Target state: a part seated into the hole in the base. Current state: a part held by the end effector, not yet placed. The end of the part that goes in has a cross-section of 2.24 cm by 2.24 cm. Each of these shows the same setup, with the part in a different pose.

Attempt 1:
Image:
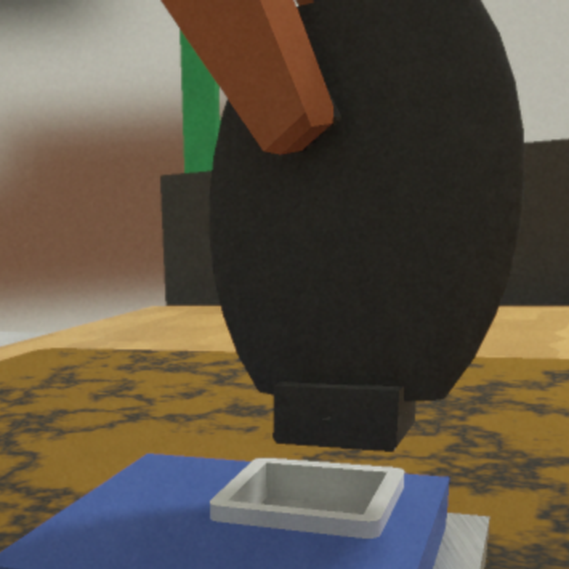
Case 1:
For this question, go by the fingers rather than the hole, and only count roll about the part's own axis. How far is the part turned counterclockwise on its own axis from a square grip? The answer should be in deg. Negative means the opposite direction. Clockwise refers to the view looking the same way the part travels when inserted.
23

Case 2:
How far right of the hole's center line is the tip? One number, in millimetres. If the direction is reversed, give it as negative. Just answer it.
7

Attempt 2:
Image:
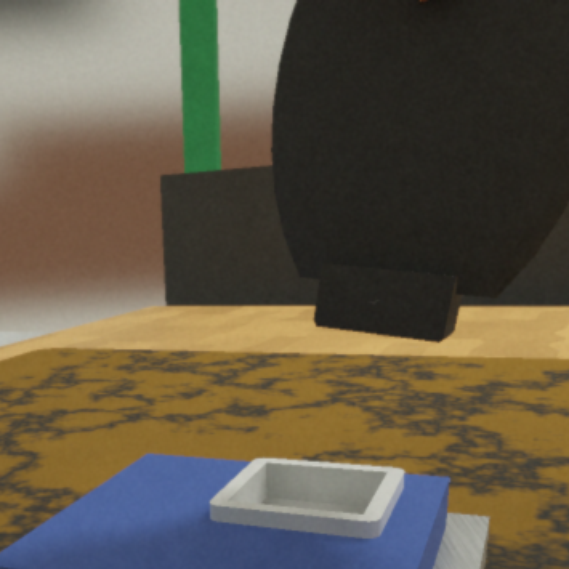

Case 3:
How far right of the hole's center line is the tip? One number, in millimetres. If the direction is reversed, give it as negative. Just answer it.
13

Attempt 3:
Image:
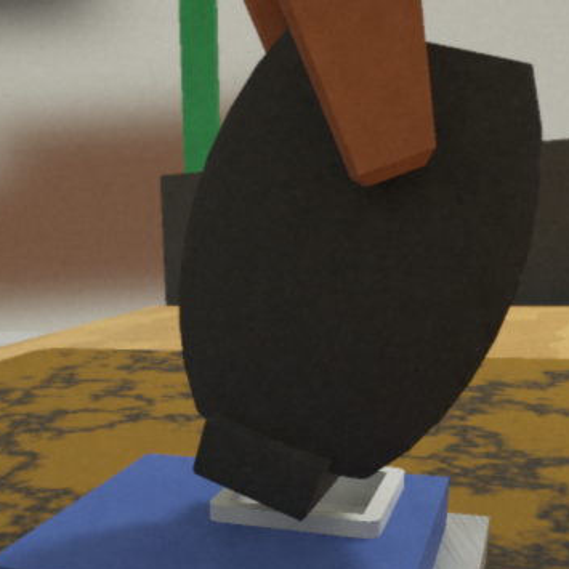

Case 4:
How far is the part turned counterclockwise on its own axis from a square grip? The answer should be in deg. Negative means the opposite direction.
-22

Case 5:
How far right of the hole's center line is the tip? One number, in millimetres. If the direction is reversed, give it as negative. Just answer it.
-8

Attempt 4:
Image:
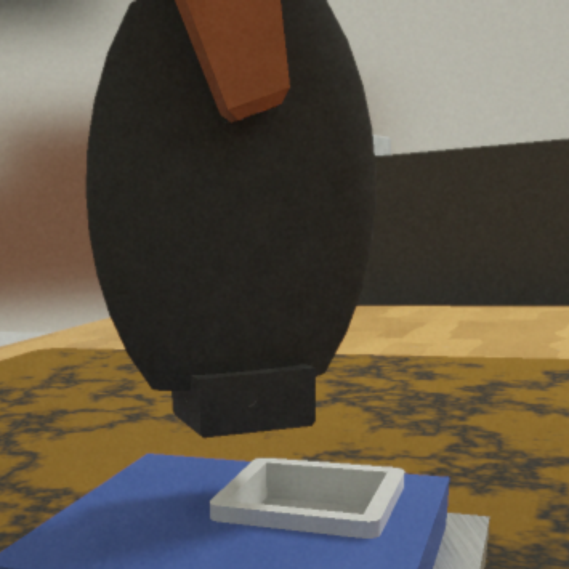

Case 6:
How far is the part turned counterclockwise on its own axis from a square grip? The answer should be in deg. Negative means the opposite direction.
7

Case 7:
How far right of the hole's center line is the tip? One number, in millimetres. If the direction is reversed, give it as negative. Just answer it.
-14

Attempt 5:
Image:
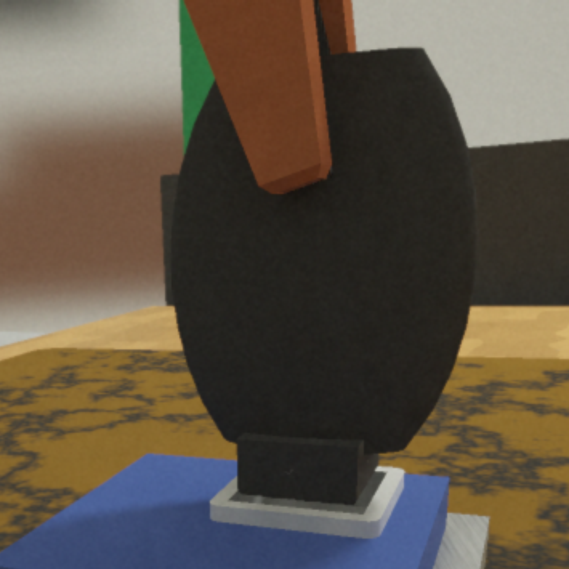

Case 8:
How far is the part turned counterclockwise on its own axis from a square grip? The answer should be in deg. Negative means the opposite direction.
0

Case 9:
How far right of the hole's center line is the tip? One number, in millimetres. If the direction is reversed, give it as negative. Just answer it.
0

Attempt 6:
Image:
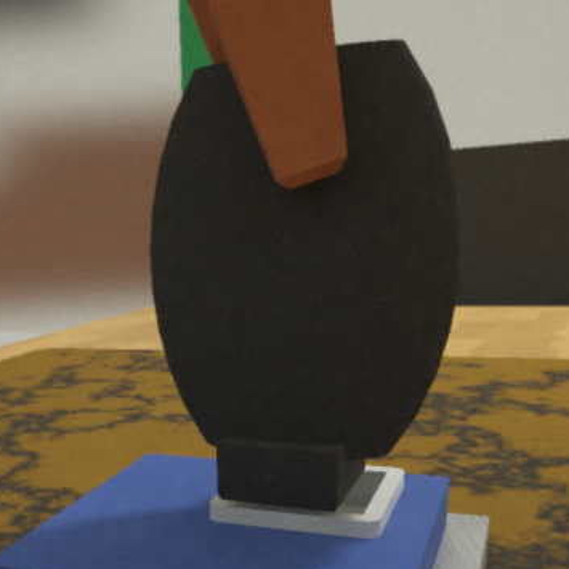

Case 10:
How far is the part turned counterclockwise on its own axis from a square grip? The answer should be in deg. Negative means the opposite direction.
-22

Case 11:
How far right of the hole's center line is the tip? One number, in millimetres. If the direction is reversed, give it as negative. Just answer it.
-3

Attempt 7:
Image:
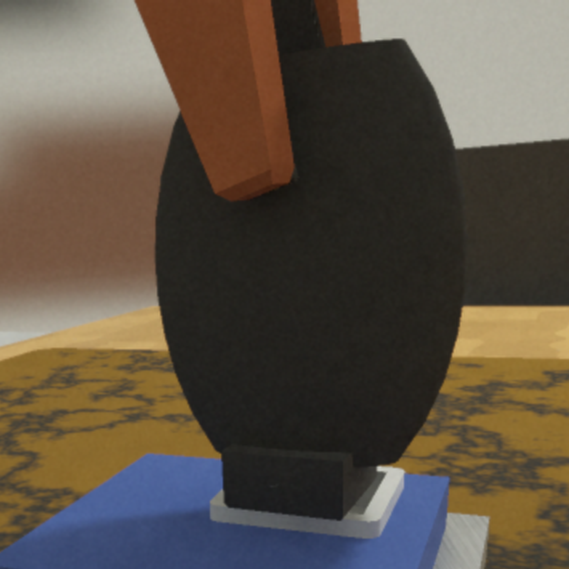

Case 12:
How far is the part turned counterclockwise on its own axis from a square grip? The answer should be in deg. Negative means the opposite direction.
7

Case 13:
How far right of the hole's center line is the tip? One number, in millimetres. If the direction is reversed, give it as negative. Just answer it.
-1

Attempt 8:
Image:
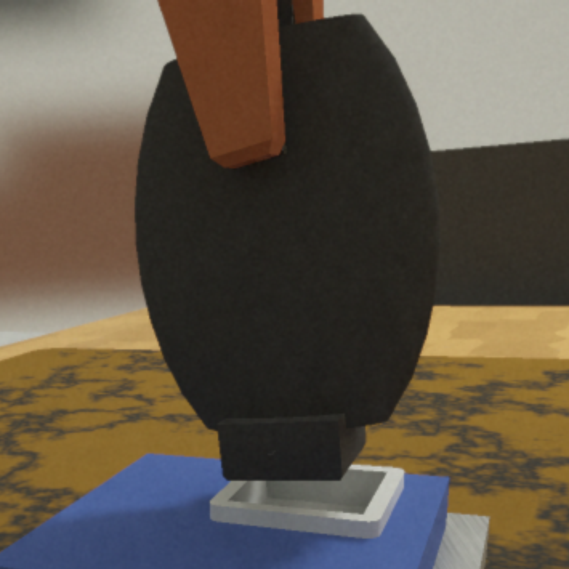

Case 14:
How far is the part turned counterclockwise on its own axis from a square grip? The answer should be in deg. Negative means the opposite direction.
0

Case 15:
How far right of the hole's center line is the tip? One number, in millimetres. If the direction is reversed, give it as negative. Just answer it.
-3
